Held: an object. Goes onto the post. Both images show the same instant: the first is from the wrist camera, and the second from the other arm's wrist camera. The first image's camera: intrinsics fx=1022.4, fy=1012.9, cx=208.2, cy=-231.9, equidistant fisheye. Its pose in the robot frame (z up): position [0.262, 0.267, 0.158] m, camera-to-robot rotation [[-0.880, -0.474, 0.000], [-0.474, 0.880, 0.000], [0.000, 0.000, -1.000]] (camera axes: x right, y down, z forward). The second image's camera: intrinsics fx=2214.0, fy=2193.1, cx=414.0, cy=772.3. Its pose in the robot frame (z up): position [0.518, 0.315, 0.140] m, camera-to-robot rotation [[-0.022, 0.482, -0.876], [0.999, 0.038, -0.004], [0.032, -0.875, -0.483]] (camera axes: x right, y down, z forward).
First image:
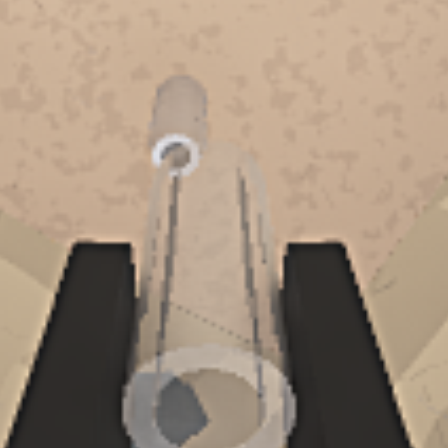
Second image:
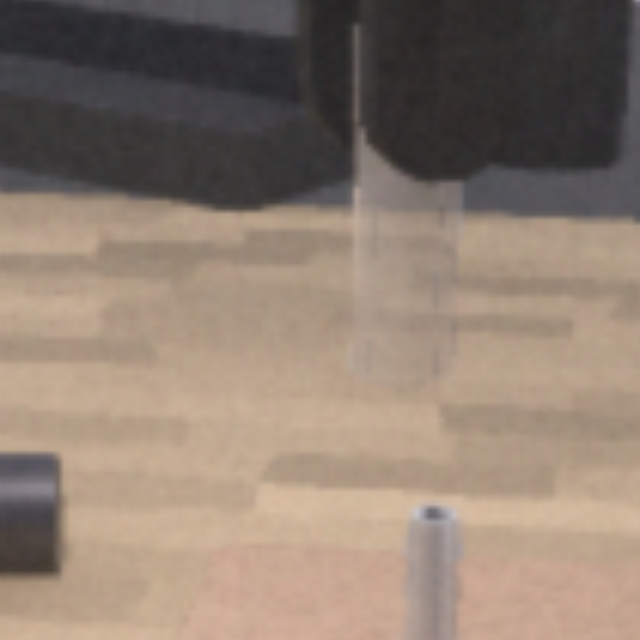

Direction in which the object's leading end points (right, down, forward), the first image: [0.00, 0.00, 1.00]
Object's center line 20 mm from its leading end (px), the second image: [406, 221]
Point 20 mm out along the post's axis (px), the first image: [171, 218]
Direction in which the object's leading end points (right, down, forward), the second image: [-0.03, 0.88, 0.48]
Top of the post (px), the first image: [176, 156]
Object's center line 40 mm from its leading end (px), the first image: [208, 379]
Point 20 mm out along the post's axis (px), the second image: [440, 371]
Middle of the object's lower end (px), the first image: [208, 189]
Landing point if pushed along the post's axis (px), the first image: [208, 134]
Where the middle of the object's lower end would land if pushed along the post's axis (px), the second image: [398, 506]
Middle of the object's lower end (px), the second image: [402, 372]

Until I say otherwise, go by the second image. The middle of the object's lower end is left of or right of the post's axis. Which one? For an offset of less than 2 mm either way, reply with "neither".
Left

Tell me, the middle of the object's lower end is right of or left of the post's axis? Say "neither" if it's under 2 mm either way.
Left

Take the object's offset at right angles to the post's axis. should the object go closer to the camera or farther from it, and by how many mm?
closer to the camera, 2.3 mm

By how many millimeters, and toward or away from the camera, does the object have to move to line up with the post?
2.3 mm toward the camera.
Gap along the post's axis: 18.9 mm

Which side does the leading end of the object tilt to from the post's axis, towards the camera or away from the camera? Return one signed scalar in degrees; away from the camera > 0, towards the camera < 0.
0
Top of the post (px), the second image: [434, 514]

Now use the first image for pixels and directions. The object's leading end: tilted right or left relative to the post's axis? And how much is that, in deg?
0°
